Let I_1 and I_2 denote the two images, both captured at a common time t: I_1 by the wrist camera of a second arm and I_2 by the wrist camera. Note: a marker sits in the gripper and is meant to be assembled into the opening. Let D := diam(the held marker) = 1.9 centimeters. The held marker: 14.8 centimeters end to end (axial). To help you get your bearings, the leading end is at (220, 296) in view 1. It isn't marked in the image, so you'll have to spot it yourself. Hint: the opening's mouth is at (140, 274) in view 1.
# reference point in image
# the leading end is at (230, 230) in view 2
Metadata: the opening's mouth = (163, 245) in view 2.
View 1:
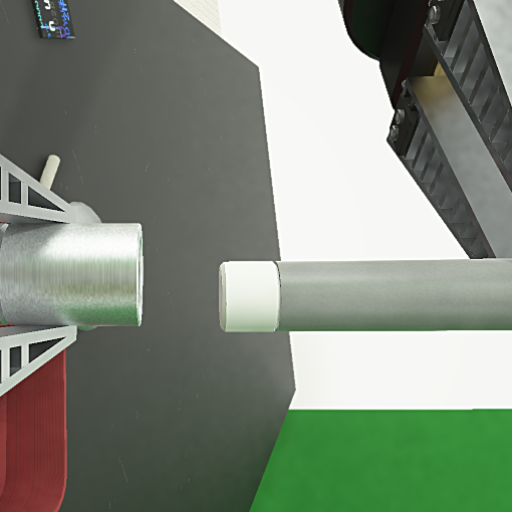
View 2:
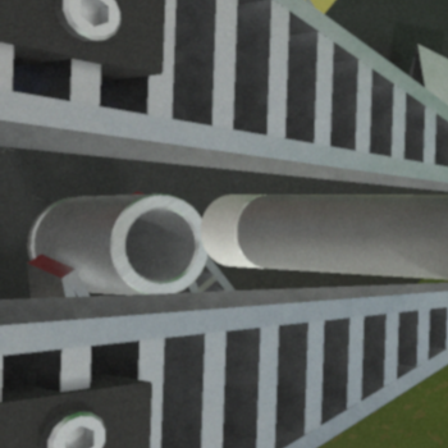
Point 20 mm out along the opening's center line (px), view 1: (214, 275)
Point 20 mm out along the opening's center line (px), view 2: (212, 245)
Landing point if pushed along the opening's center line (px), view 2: (178, 230)
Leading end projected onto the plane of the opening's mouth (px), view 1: (140, 296)
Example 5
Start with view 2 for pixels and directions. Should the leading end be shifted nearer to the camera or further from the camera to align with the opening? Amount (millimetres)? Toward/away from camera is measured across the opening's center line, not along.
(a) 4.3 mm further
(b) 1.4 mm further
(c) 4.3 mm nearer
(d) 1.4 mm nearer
c
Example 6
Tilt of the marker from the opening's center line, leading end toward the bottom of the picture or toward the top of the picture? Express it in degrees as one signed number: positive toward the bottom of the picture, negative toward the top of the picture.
-1.3
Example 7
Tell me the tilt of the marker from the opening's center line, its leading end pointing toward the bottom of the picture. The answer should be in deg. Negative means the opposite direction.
-1.3
